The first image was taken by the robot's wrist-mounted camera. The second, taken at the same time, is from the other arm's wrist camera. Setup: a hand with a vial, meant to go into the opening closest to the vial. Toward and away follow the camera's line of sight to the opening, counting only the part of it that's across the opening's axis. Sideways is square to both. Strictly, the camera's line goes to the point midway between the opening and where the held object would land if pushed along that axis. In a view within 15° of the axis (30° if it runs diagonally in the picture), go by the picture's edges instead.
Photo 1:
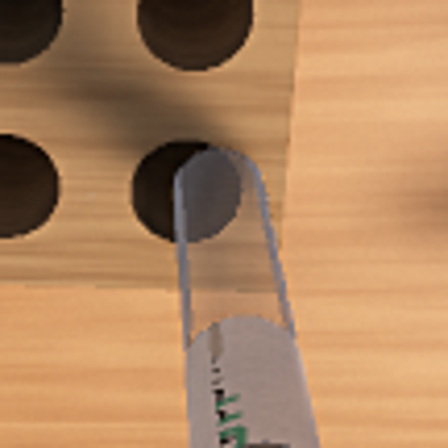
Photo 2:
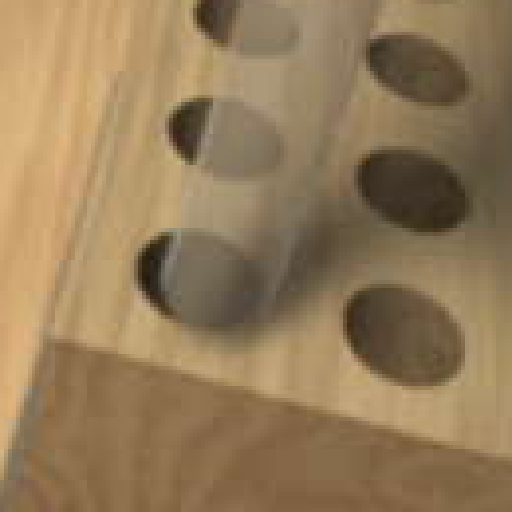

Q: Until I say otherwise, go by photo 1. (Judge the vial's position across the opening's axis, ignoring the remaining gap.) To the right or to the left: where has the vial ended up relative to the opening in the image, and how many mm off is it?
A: To the right, 3.9 mm
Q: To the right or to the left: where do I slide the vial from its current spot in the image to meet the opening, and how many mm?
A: To the left, 3.9 mm
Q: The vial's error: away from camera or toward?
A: Toward the camera.
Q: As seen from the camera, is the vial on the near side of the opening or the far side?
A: near
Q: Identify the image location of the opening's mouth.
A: [185, 192]
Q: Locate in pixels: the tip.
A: [218, 188]
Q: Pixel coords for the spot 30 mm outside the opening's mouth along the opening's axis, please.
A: [196, 309]
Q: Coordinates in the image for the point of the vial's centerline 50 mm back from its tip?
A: [249, 412]
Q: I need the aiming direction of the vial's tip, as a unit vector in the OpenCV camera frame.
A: [0.00, -0.42, 0.91]
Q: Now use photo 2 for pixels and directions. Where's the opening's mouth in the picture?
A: [200, 278]
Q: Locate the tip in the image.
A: [214, 295]
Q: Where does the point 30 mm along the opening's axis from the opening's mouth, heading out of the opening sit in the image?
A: [274, 47]
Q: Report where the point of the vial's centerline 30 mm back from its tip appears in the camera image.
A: [293, 59]
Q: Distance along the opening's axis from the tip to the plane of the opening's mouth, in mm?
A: 2.1 mm
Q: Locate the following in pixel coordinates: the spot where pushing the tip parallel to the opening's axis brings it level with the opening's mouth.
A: [209, 309]
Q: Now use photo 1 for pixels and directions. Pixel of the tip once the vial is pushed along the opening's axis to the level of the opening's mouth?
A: [217, 181]
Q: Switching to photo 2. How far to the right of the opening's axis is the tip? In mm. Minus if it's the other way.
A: 1.9
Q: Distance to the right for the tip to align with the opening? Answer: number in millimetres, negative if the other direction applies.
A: -1.9
